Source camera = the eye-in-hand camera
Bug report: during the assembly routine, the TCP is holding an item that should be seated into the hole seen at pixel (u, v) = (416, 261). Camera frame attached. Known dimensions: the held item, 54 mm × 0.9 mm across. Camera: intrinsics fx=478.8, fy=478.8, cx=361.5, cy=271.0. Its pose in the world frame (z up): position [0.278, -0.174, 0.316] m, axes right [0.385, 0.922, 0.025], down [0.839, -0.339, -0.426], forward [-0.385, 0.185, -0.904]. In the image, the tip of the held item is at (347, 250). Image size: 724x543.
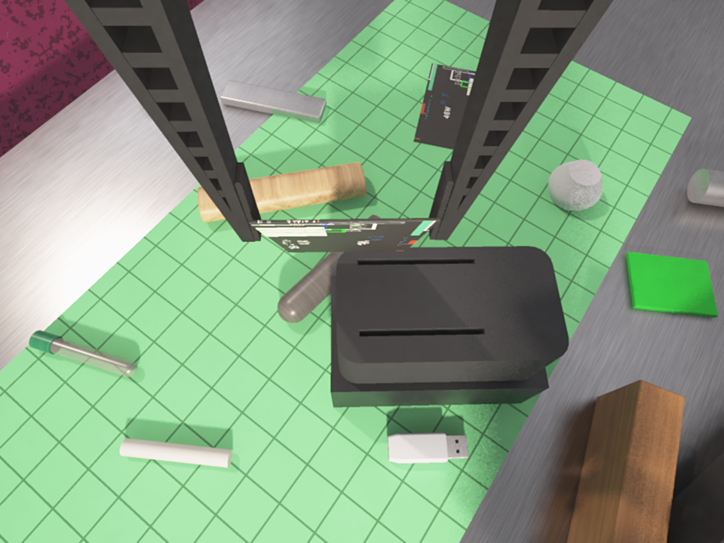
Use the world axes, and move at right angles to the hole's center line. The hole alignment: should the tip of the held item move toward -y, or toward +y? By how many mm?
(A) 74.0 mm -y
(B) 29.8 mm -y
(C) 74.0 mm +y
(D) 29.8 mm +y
D

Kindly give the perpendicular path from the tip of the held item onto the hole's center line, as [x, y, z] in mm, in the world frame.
[13.9, 29.8, 0.0]

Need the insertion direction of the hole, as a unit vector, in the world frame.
[0.00, 0.00, -1.00]

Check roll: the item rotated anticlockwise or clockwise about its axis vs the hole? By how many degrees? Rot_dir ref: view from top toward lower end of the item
0°

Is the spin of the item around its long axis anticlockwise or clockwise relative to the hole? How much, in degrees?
0°

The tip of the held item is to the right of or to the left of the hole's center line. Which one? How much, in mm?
Left, 32.7 mm

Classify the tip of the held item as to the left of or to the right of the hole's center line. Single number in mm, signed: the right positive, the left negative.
-32.7

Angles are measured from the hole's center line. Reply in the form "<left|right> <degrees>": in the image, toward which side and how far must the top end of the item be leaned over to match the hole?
left 3

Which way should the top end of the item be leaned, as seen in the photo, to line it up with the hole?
Left

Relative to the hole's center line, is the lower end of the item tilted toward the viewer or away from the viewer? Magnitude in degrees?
Away, 22°

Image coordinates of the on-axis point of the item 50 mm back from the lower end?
(346, 236)

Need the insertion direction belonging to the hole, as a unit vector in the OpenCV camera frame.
[-0.02, 0.43, 0.90]

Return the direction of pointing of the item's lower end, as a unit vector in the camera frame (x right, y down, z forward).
[-0.02, 0.06, 1.00]

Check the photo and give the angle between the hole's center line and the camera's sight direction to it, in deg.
28°

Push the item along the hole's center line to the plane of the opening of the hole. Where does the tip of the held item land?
(347, 258)

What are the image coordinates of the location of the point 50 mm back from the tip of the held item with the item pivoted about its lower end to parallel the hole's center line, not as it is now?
(347, 187)

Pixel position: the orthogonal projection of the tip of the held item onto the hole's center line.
(418, 254)
